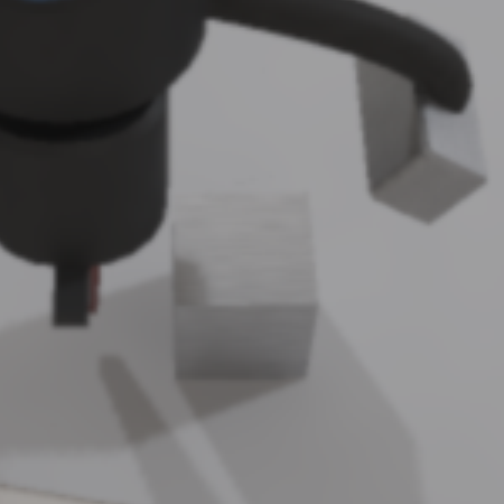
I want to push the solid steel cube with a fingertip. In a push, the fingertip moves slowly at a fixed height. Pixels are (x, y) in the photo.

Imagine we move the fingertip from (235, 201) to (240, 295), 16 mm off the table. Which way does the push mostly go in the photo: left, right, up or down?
down

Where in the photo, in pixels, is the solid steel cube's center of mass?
(240, 287)

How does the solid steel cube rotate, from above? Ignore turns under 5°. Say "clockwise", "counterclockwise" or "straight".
straight
